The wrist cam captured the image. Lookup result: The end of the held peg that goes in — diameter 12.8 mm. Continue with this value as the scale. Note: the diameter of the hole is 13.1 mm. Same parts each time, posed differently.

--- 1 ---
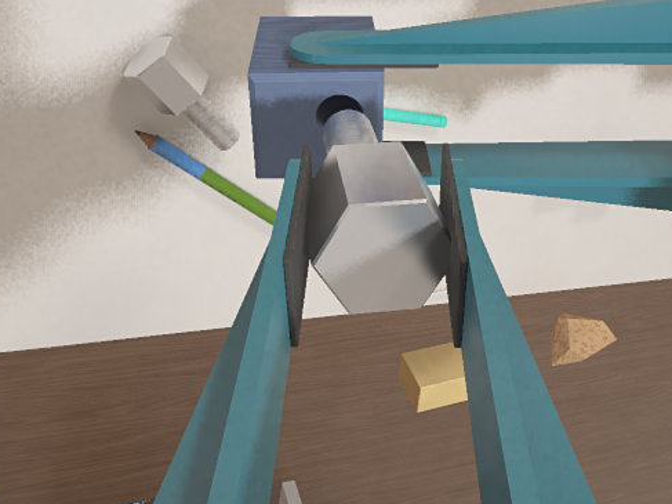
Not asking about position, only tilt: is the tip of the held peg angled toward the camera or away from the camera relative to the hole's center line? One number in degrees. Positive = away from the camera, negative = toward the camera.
2
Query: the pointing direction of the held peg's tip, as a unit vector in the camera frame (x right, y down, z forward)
[-0.14, -0.46, 0.88]

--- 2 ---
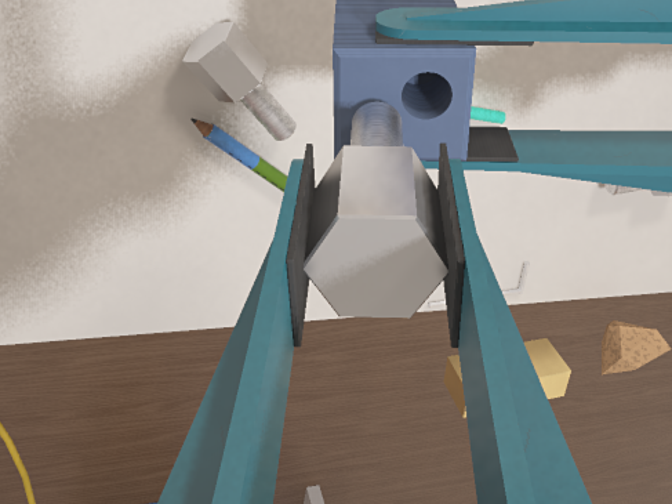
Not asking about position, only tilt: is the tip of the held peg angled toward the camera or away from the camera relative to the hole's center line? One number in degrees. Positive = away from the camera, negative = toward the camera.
-2
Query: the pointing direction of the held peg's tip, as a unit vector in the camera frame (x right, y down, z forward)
[0.02, -0.53, 0.85]

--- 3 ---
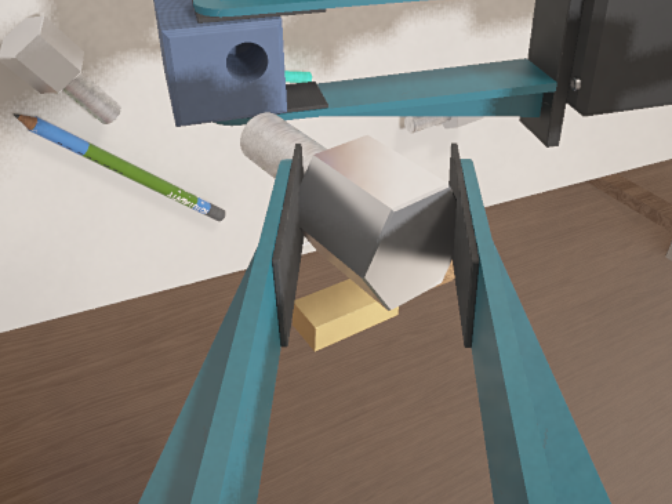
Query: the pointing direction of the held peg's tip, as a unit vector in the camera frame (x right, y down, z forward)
[-0.62, -0.41, 0.67]

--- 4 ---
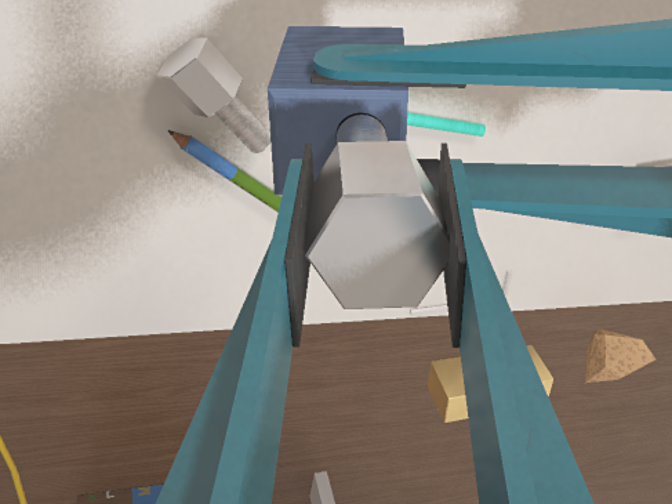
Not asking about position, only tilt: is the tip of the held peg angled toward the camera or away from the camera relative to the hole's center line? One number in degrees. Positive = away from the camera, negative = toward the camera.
6
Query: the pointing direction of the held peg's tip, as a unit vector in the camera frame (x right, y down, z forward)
[-0.07, -0.41, 0.91]

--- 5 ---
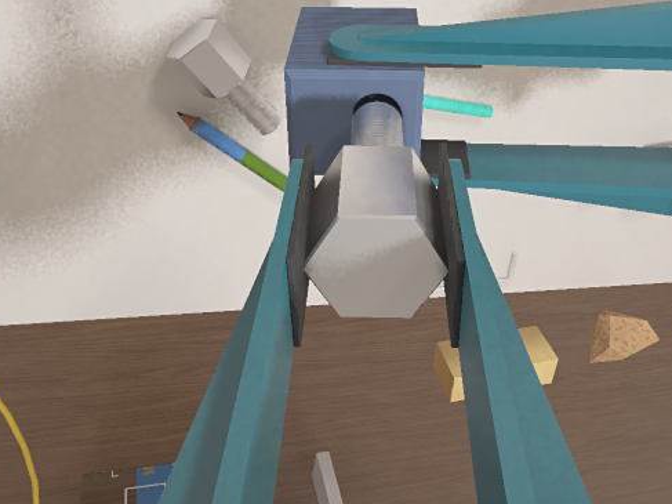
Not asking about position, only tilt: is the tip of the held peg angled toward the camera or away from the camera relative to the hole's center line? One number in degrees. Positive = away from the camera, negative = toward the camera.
0
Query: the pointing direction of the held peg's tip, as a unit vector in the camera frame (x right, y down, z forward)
[0.02, -0.53, 0.85]

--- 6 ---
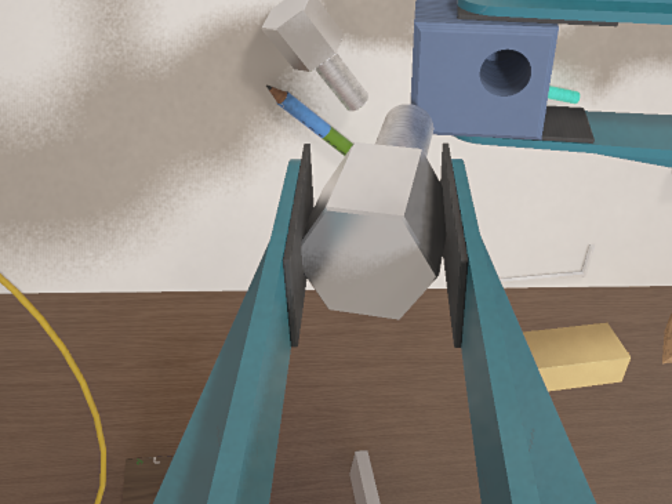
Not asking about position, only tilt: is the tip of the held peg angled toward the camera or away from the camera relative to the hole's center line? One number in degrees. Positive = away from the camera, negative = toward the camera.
1
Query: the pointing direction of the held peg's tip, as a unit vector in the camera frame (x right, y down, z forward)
[0.20, -0.51, 0.84]

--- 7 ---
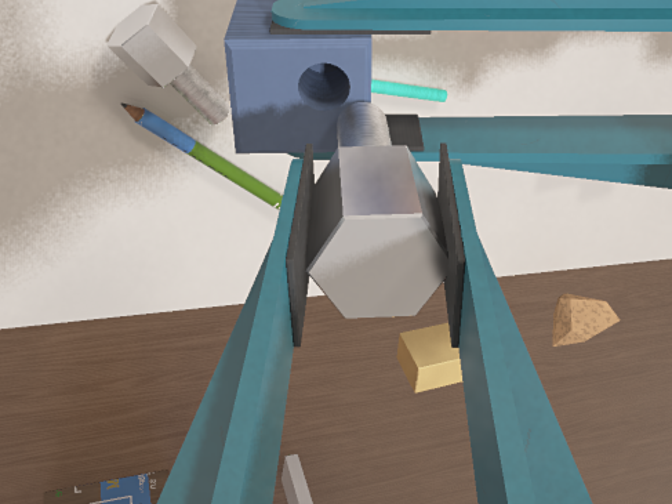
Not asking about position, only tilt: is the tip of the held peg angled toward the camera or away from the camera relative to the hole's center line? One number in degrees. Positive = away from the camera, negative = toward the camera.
0
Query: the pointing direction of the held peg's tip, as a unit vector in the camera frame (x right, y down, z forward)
[-0.06, -0.53, 0.85]

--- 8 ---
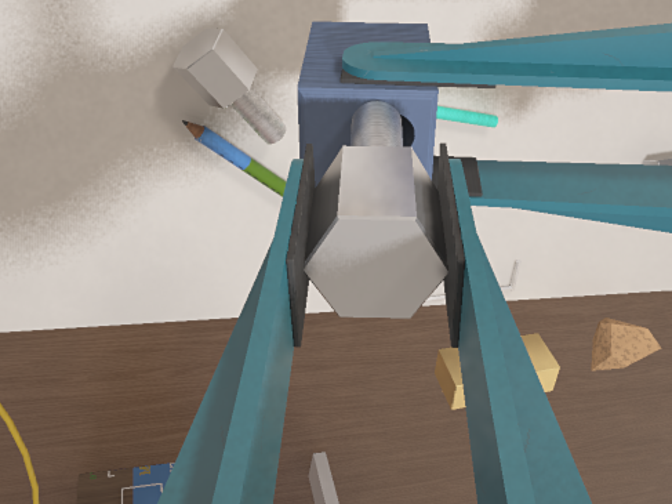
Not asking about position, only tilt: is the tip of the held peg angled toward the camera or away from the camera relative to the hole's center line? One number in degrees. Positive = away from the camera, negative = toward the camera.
0
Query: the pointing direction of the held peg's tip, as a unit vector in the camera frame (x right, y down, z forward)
[0.02, -0.53, 0.85]
